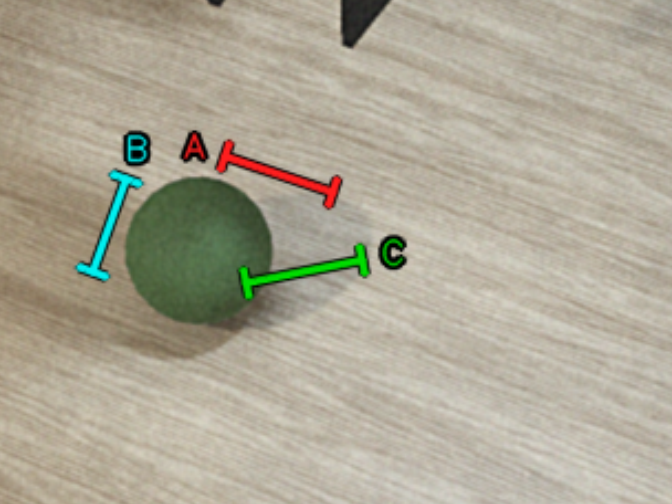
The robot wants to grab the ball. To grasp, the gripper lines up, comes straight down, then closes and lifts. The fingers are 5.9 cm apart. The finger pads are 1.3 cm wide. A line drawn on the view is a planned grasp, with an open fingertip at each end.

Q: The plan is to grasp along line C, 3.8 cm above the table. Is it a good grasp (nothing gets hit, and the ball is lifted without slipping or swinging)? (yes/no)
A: no
